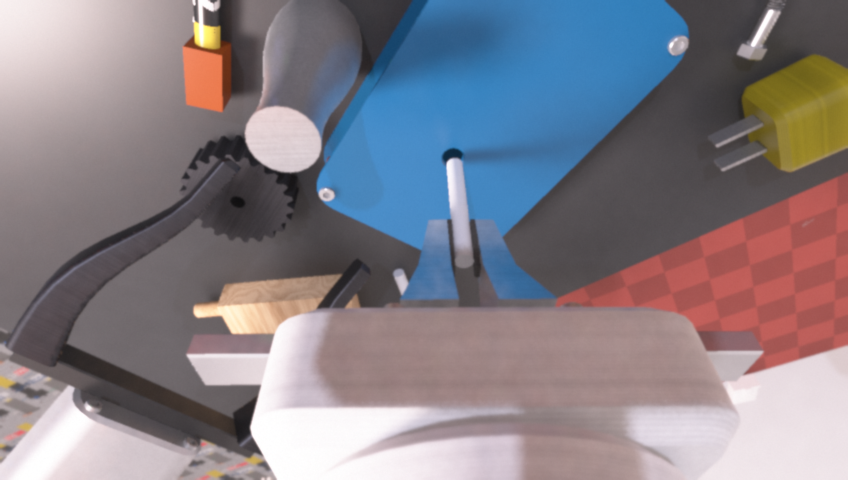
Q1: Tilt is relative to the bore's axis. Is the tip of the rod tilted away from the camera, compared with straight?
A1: No

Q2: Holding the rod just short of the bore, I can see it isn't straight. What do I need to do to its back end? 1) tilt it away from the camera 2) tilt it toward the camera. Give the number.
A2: 2

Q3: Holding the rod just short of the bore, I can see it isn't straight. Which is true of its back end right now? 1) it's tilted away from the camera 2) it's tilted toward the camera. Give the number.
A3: 1

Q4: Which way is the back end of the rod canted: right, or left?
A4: It's canted left.

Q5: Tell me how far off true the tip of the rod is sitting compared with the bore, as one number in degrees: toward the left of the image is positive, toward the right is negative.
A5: -3°

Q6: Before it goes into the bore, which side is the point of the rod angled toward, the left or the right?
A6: It's angled toward the right.
